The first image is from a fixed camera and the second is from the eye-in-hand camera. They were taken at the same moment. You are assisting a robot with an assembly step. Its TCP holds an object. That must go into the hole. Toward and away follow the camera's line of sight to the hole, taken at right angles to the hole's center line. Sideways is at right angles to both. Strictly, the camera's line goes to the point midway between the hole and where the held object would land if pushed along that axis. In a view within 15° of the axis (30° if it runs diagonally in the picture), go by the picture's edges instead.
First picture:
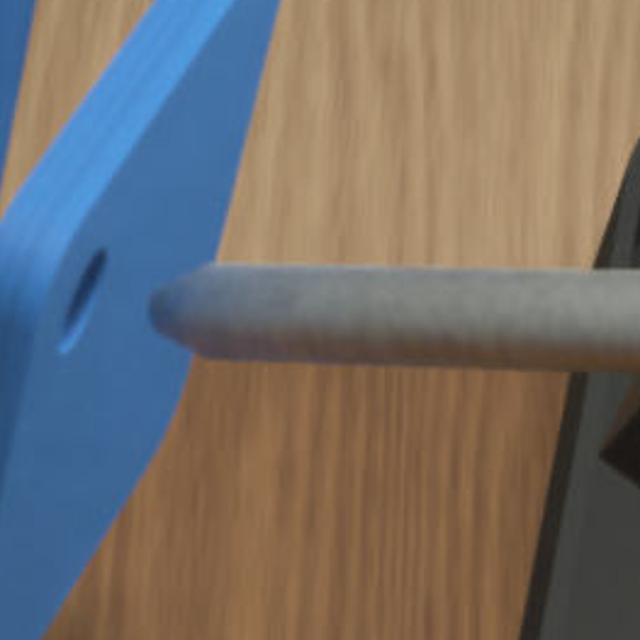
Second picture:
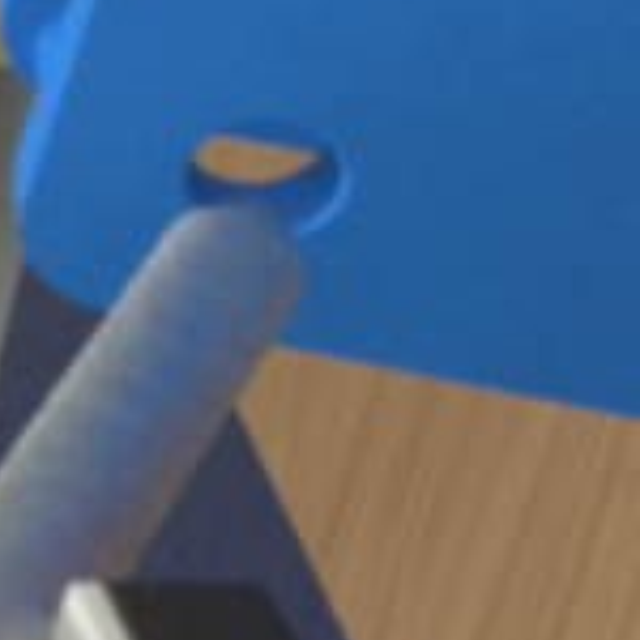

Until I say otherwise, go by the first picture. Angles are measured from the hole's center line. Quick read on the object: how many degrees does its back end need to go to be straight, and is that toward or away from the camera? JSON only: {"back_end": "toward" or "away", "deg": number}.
{"back_end": "away", "deg": 17}
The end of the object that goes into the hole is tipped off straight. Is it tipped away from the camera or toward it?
away
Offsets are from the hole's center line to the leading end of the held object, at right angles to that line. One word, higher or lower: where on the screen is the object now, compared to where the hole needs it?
higher
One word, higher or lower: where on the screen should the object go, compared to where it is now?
lower
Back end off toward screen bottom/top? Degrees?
Toward screen top, 18°
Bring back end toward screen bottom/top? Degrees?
Toward screen bottom, 18°
